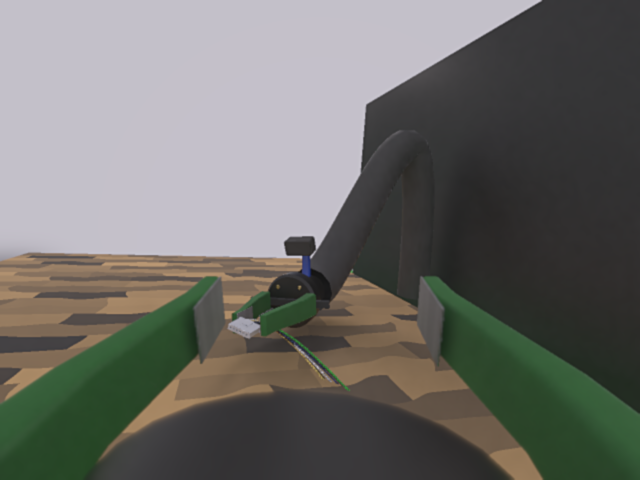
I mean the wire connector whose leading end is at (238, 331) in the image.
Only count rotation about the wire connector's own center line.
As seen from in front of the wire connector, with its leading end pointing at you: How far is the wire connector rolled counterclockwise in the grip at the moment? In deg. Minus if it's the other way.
-18

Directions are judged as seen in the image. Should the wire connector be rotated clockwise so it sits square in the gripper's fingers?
No

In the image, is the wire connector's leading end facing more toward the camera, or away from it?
Toward

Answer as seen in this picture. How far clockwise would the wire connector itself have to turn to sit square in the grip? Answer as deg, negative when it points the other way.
-18

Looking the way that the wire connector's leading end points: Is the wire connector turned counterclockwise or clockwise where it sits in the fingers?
Counterclockwise
